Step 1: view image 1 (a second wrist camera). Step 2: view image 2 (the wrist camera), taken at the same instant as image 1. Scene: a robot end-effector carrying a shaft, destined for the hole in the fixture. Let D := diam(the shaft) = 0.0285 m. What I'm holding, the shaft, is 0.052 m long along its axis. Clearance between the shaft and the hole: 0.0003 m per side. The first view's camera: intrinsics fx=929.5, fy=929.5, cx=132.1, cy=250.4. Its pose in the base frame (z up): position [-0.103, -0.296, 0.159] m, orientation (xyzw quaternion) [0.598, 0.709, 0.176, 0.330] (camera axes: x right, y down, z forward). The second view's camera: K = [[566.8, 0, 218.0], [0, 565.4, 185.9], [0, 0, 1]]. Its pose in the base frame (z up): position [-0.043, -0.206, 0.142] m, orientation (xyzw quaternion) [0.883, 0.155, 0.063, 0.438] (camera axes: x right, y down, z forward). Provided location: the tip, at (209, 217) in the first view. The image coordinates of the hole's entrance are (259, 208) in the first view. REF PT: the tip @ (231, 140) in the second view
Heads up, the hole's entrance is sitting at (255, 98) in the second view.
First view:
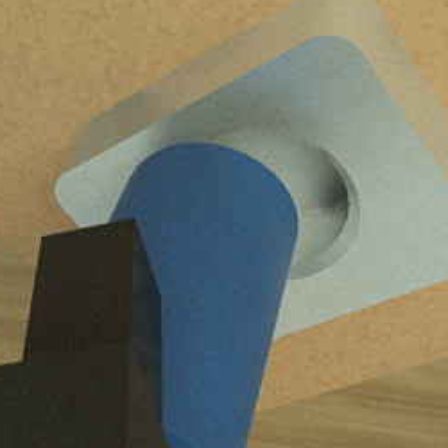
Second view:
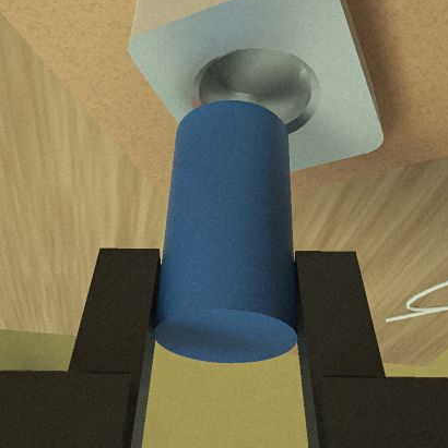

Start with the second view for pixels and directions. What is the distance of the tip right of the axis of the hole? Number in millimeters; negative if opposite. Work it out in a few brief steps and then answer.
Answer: Tip at (231, 140), hole at (255, 98)
Gap along the axis ≈ 9.3 mm
Pushed straight in, it lands at (232, 114)
Its miss has a component of 22.9 px left
Scale that way ≈ 3.86 px/mm
Offset = 22.9 / 3.86 = 5.9 mm
Final answer: -5.9

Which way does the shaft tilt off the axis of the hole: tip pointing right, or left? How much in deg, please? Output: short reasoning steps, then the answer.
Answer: Tip at (231, 140)
50 mm back along its center line: (225, 327)
If it were straight, that would be at (229, 325)
The difference has a component of 3.5 px left
At about 4.98 px/mm, that's 3.5 / 4.98 = 0.7 mm
Its tail end leans asin(0.7 / 50) = 1° that way, so its tip points right
Final answer: 1 degree right

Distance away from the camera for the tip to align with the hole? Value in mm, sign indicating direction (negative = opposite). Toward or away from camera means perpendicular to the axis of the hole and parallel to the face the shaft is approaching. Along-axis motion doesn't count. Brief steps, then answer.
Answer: The second view: tip at (231, 140), hole at (255, 98)
The first view: tip at (209, 217), hole at (259, 208)
Let g be the gap along the axis, d the offset away from the second view's camera, and s the offset to the right in the second view
s ≈ -5.9 mm
In the second view it looks 10.3 mm out along the axis: 0.69 g + 0.72 d + 0.02 s = 10.3
In the first view it looks -7.4 mm across the axis (right is positive): -0.92 d + 0.4 s = -7.4
Solving: g = 9.4 mm, d = 5.5 mm
Final answer: -5.5

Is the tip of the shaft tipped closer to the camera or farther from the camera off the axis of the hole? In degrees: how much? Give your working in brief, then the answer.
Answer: If it were straight, the shaft would be seen about 48° from end-on
It's seen about 49° from end-on
Its tail end leans 49 - 48 = 1° farther from the camera, so its tip points closer to the camera
Final answer: 1 degree closer
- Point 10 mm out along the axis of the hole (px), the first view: (249, 246)
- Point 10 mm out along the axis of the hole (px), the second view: (255, 127)
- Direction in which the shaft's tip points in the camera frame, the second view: [0.04, -0.81, 0.59]
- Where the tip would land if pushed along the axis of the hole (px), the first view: (220, 183)
